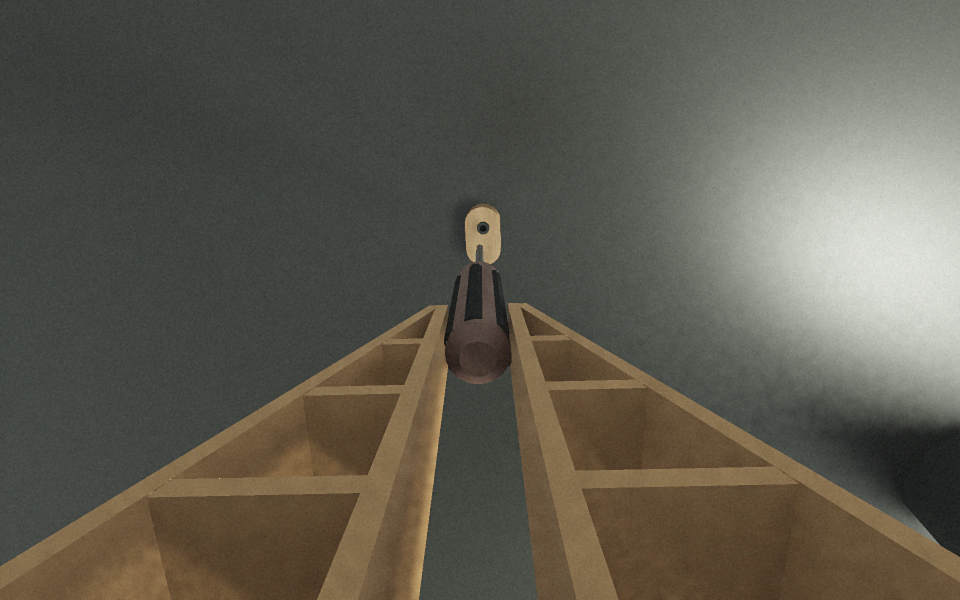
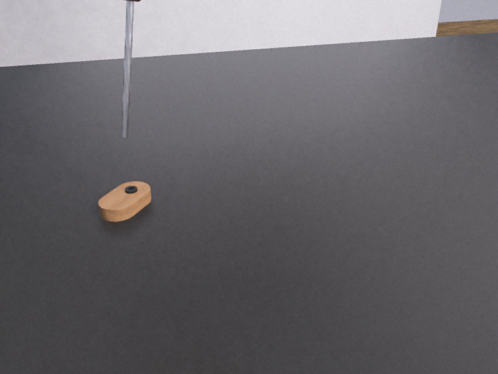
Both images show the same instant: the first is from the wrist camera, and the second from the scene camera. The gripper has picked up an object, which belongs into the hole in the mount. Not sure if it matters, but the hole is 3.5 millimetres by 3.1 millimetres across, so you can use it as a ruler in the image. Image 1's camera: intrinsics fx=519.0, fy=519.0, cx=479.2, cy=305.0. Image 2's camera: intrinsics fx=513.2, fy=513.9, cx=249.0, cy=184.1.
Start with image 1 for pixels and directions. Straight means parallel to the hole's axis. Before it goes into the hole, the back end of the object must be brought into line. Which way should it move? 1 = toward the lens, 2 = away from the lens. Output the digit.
2

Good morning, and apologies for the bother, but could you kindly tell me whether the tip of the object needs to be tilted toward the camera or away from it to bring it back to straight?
Toward

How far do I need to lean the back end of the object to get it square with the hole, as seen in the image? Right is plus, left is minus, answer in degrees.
-2°

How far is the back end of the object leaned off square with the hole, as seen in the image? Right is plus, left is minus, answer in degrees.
2°
